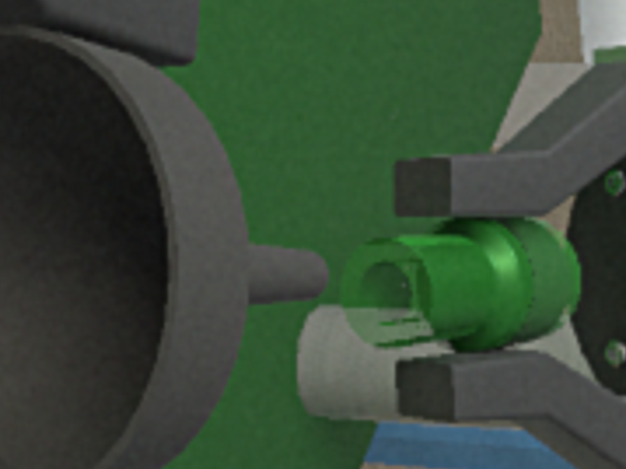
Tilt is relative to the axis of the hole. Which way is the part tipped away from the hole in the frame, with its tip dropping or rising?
dropping

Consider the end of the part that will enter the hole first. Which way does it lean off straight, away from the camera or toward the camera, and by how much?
Away from the camera, 11°

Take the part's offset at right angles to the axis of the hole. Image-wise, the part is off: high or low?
High

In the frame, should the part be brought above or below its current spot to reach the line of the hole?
Below

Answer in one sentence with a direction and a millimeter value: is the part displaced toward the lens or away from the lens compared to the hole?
It is displaced 2 mm toward the lens.

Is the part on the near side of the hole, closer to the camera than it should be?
Yes

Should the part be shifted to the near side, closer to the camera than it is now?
No
